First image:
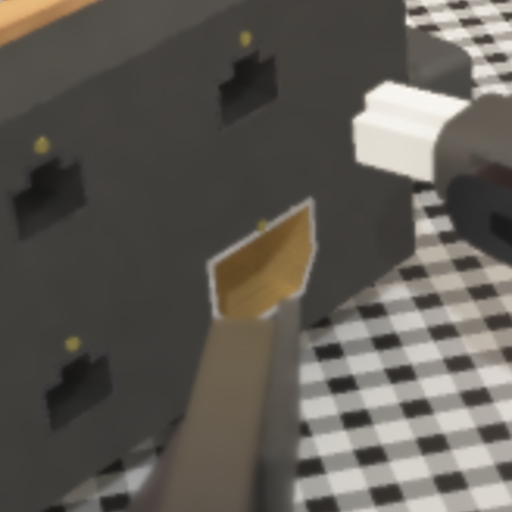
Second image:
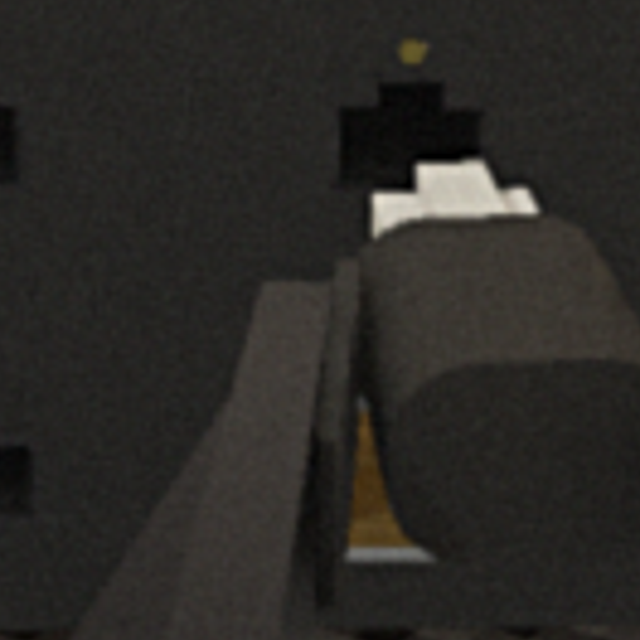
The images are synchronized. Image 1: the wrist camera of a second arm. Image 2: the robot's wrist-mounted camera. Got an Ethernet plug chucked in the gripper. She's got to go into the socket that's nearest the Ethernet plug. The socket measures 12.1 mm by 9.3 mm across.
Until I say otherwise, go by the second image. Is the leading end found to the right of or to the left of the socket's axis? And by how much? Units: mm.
right, 2.1 mm

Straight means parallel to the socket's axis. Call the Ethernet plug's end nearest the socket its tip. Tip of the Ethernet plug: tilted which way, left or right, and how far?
4° to the left

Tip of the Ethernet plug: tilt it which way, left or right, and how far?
4° to the right

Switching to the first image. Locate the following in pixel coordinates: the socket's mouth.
[248, 91]

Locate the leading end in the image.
[377, 123]

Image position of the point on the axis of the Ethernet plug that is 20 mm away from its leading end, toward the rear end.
[496, 154]

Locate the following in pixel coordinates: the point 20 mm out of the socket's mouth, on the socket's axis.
[351, 126]

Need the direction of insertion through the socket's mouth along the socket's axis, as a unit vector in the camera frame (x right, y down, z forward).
[-0.77, -0.29, 0.57]

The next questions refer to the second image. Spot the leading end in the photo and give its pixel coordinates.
[449, 232]

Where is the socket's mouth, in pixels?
[410, 147]

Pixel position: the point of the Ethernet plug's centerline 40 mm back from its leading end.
[533, 446]

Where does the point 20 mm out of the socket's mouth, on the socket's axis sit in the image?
[420, 225]

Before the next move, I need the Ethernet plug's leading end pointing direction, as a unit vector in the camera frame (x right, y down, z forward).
[-0.11, -0.29, 0.95]

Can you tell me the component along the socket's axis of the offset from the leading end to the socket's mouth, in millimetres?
23.2 mm

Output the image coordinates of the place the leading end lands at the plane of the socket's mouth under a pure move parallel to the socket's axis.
[433, 141]

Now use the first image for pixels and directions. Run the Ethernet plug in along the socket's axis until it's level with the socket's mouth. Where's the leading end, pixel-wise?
[257, 82]

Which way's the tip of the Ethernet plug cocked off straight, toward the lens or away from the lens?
Toward

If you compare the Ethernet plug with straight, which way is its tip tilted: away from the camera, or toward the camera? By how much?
Toward the camera, 2 degrees
